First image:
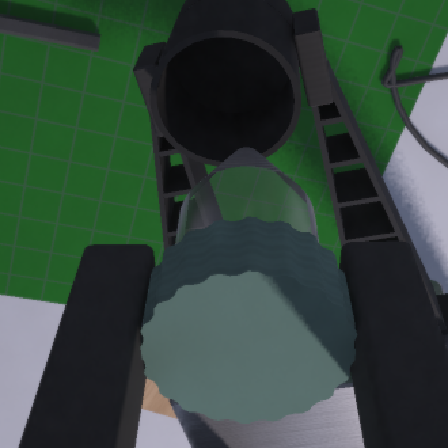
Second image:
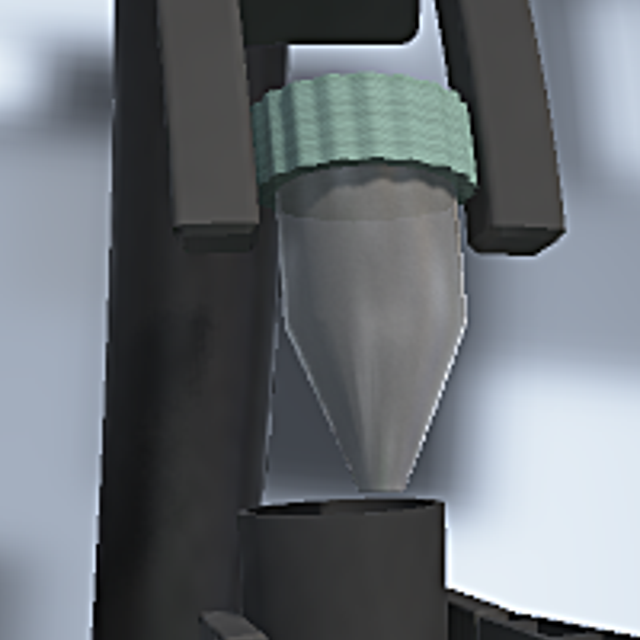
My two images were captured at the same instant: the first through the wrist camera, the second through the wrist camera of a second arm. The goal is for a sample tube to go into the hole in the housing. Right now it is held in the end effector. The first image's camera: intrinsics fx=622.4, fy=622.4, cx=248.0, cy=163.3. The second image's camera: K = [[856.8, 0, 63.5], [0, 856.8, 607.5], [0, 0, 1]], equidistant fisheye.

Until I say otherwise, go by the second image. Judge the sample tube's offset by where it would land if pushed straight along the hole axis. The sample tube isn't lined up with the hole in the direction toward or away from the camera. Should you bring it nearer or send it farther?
Farther

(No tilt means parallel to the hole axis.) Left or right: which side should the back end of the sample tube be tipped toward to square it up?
Left

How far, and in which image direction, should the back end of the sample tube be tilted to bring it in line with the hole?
2.8° to the left

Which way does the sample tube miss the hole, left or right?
right

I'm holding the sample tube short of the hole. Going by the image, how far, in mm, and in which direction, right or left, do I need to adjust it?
6.3 mm, left
